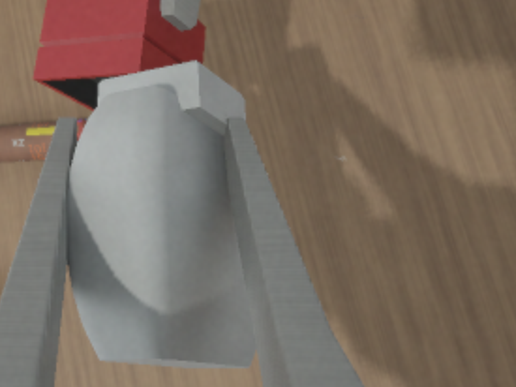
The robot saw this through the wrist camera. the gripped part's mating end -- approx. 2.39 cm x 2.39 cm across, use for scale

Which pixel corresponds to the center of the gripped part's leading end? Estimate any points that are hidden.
[172, 86]
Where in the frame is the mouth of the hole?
[117, 95]
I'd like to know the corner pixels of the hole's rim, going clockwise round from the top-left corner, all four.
[40, 80], [136, 74], [191, 109], [100, 112]
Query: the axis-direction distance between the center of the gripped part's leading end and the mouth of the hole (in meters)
0.0017 m
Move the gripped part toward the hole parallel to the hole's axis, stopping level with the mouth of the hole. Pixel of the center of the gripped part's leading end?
[173, 79]
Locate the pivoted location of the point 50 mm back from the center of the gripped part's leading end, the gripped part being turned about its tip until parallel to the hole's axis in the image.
[147, 332]
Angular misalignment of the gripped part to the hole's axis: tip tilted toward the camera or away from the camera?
away
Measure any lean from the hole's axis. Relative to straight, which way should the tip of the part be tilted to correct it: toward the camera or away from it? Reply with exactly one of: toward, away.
toward
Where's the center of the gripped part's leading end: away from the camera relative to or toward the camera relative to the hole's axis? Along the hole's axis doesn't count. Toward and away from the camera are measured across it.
toward
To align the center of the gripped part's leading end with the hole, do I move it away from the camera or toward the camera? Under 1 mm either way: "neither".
away
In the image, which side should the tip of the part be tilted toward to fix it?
Right
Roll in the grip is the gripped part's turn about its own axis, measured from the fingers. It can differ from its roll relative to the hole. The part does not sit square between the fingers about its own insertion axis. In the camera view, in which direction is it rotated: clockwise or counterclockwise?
Counterclockwise
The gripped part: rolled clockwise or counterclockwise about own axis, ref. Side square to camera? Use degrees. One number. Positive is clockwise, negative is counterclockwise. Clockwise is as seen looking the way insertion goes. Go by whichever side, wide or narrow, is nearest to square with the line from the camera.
-27
